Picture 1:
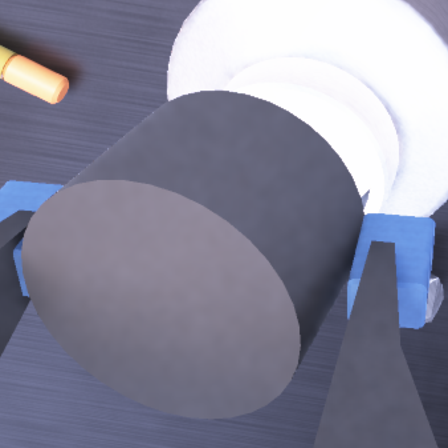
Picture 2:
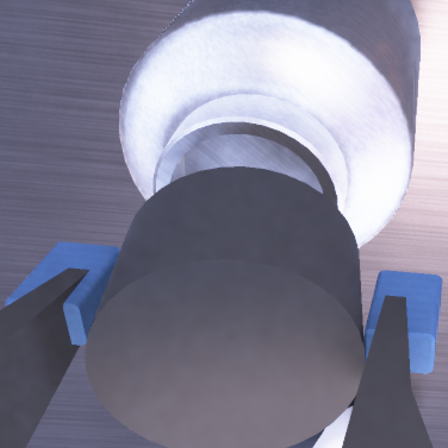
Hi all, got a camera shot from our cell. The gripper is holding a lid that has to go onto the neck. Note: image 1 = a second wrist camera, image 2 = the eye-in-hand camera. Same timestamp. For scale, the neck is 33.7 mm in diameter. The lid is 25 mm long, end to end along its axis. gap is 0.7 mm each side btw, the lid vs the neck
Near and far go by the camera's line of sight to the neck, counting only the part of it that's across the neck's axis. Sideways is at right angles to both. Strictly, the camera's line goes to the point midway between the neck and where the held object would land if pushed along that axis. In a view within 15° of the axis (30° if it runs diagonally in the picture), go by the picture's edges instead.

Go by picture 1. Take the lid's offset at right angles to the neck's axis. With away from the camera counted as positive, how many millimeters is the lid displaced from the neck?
-2 mm
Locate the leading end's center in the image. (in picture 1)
(247,203)
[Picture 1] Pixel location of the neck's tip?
(289,175)
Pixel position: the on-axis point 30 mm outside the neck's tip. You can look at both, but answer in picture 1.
(227,289)
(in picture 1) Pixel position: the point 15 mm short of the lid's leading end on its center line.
(198,261)
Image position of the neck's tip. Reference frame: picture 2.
(248,202)
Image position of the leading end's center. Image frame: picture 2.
(246,263)
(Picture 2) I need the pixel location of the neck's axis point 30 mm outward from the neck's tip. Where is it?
(206,304)
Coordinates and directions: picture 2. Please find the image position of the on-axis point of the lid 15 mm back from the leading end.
(237,320)
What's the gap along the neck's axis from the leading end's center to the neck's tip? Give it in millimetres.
14 mm
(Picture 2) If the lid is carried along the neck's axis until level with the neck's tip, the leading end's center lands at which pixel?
(262,219)
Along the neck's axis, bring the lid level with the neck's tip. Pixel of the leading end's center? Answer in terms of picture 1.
(275,155)
